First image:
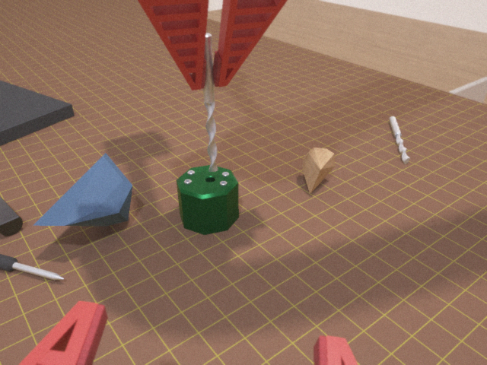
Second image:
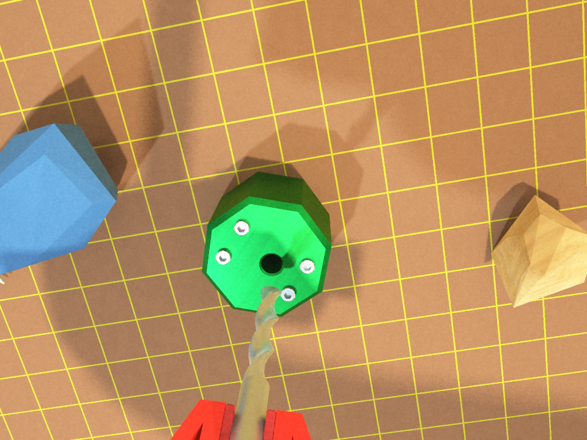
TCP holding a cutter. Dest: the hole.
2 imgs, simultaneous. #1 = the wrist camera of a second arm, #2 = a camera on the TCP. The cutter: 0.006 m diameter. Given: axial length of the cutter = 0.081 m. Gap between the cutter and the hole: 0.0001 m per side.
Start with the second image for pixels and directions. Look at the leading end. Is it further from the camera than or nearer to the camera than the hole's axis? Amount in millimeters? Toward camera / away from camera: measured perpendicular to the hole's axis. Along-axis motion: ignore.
Further, 4.1 mm

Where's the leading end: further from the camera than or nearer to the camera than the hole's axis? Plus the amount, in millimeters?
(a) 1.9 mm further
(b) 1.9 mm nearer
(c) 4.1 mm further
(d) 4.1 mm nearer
c
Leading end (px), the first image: [213, 170]
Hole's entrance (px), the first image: [210, 179]
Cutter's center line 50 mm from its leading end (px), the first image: [208, 92]
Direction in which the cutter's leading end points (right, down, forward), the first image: [0.01, 0.84, 0.54]
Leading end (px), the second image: [271, 290]
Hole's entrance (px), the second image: [271, 264]
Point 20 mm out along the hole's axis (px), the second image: [266, 295]
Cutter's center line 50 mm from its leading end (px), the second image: [252, 401]
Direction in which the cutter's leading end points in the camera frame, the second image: [0.04, -0.33, 0.94]
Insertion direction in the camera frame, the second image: [0.04, -0.33, 0.94]
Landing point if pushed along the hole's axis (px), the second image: [273, 278]
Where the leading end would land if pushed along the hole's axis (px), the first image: [213, 182]
